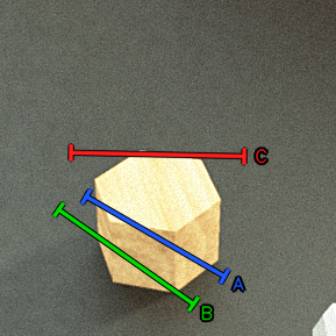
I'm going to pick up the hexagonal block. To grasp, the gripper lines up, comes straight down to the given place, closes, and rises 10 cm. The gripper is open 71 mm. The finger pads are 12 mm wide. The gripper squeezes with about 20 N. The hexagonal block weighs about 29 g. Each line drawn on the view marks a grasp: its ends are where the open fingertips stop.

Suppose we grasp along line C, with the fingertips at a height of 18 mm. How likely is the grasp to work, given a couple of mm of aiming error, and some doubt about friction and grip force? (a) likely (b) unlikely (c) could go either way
b
